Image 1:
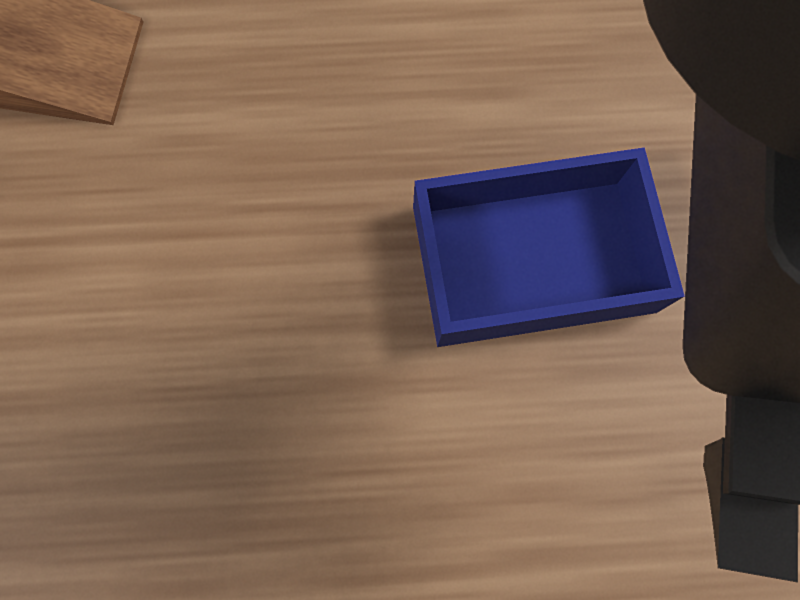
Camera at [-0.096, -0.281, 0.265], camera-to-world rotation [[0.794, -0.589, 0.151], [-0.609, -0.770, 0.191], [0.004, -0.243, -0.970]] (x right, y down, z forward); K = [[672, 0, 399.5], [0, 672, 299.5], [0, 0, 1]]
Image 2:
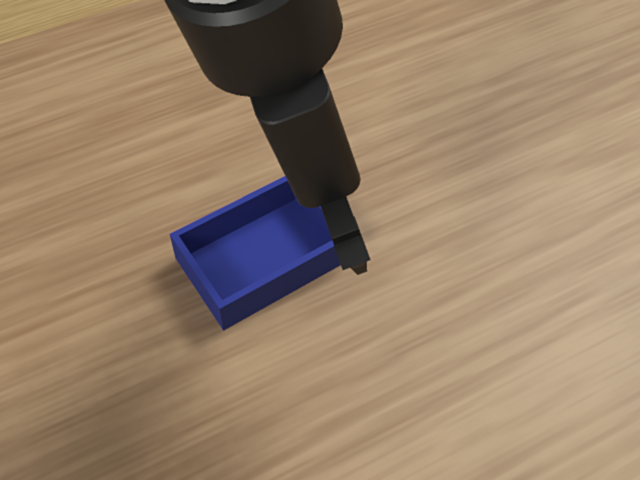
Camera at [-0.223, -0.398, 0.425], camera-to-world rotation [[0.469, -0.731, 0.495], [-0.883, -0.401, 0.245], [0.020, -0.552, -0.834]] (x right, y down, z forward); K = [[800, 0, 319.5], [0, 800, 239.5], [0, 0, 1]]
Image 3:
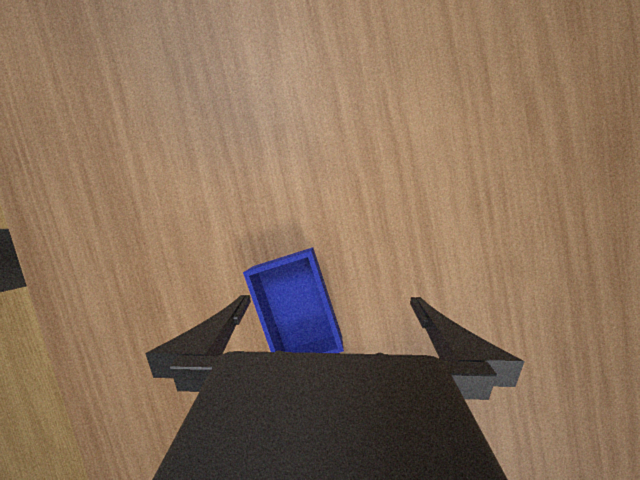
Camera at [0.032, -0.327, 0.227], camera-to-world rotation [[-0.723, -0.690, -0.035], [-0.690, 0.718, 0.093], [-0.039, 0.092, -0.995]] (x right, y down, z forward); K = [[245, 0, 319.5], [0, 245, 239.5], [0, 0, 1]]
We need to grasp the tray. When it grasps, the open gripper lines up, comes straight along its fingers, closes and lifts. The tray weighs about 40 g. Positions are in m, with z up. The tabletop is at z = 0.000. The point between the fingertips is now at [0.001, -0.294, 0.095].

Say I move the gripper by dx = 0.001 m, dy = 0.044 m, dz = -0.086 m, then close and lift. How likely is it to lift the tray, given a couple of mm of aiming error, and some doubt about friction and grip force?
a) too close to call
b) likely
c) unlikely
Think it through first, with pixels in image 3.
Open fingertips: [247, 300] and [342, 301]
Their height above the table: 0.009 m
Way in: clear.
The fingers overlap it by 0.020 m from their tips.
Width at the pads: 0.065 m
Once gripped, the pads press on it about 15° from head-on.
Weight: about 40 g
Center of mass: [296, 304]
The pads can hold that.
Answer: b
